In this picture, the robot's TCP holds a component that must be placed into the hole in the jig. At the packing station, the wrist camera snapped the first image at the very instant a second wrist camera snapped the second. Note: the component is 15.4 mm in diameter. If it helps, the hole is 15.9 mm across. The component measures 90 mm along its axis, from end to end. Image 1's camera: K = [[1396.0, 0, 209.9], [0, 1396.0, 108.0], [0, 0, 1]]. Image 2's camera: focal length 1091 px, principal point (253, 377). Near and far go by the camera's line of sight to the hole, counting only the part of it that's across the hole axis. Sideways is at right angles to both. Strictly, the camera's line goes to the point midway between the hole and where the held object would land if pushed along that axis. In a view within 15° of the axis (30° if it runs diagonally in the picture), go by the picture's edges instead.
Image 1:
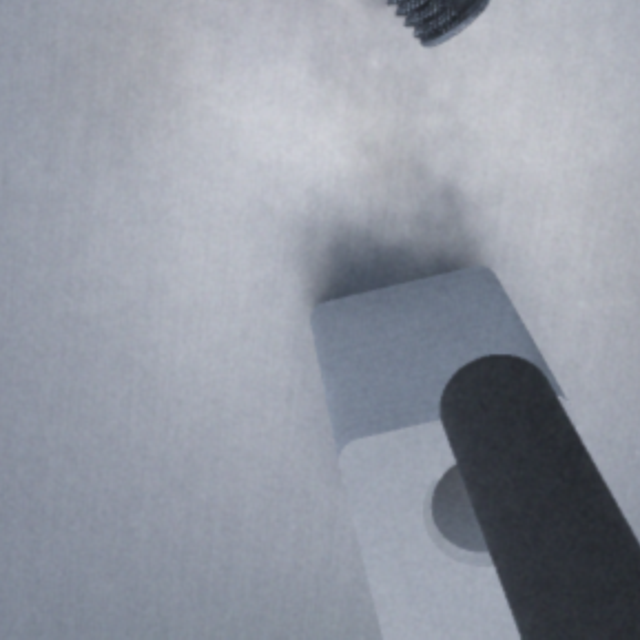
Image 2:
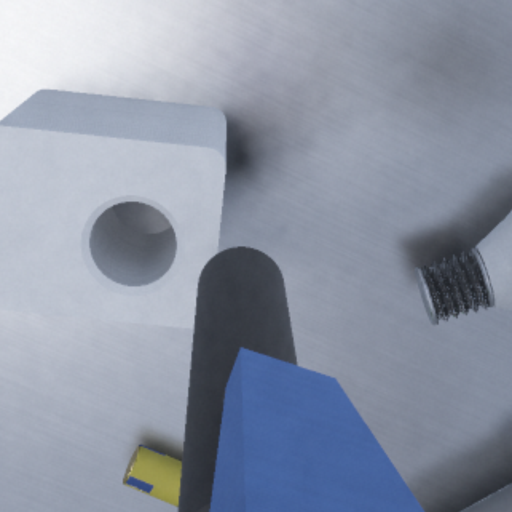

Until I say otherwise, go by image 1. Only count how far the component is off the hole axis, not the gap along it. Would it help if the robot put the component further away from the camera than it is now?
Yes

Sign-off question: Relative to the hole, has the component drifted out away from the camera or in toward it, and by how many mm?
In toward the camera, 19.2 mm

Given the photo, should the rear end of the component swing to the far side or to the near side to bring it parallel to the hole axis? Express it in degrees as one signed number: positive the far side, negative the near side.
0

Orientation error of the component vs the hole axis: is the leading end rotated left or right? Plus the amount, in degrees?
0°

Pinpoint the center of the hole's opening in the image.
(488, 508)

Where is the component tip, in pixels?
(497, 406)

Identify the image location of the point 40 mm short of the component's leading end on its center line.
(577, 581)

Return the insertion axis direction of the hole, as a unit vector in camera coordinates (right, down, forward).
[-0.01, -0.25, 0.97]

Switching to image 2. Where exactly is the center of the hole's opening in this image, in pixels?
(132, 246)

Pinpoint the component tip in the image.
(241, 289)

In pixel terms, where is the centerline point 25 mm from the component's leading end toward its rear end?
(242, 337)

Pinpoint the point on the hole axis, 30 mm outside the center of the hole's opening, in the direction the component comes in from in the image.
(116, 297)

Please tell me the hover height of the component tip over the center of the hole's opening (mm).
8.5 mm

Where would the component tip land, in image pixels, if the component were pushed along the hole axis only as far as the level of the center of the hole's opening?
(240, 275)

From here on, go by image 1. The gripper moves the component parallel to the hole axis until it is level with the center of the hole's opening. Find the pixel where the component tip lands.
(484, 378)
